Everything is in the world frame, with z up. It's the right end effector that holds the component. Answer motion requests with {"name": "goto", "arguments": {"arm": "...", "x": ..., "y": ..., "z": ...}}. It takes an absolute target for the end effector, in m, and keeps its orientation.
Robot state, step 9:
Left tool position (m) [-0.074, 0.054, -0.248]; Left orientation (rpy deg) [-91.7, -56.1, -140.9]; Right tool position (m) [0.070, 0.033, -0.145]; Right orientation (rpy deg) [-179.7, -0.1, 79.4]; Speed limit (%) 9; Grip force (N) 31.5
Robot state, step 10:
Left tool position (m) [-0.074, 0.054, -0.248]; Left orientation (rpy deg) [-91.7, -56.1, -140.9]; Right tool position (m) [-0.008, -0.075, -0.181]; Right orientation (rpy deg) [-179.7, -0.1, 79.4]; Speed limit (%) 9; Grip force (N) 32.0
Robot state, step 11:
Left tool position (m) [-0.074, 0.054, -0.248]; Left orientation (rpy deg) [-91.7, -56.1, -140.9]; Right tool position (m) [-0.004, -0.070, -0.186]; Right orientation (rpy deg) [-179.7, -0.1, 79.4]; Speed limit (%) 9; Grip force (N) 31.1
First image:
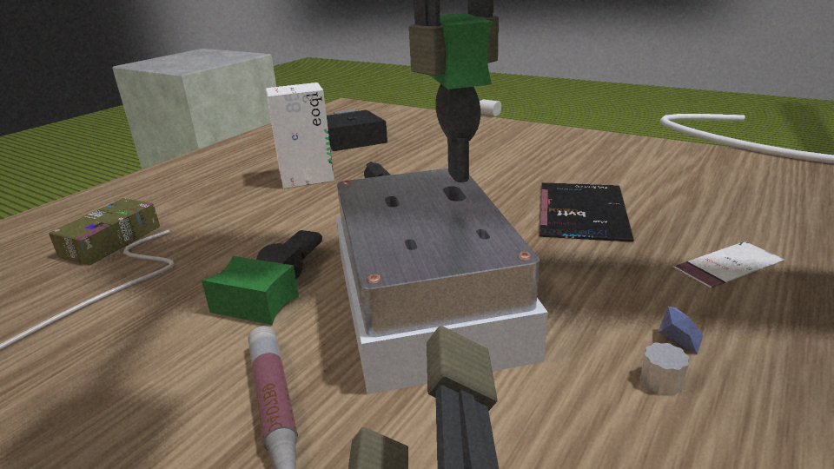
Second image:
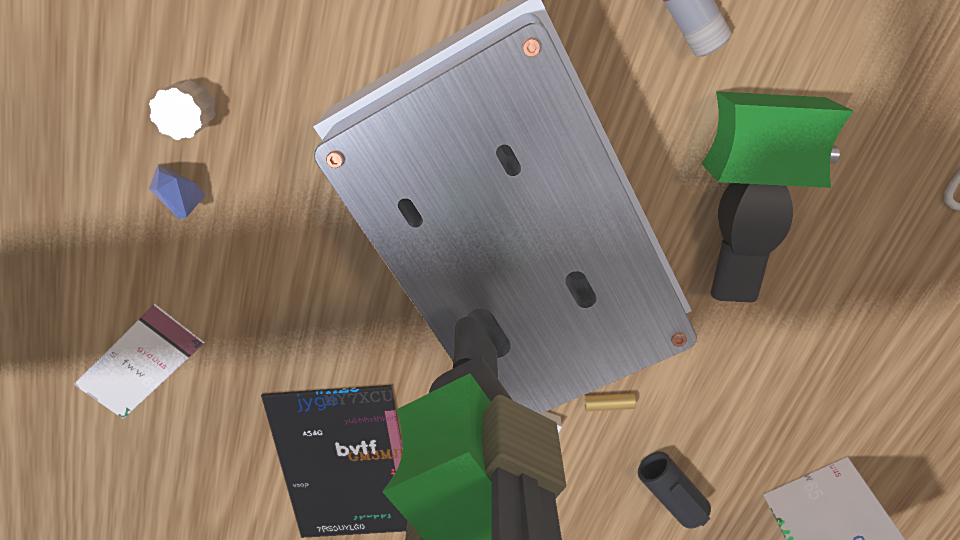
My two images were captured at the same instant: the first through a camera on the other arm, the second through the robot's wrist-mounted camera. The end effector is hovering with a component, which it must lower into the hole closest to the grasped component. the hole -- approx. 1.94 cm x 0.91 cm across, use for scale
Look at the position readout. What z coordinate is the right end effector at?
-0.186 m
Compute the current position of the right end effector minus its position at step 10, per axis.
[0.004, 0.005, -0.005]
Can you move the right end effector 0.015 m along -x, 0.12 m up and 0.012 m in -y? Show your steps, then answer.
Now at [-0.004, -0.070, -0.186]
Move by [-0.015, -0.012, 0.120]
x: -0.004 - 0.015 = -0.019
y: -0.070 - 0.012 = -0.082
z: -0.186 + 0.120 = -0.066
Answer: {"name": "goto", "arguments": {"arm": "right", "x": -0.019, "y": -0.082, "z": -0.066}}
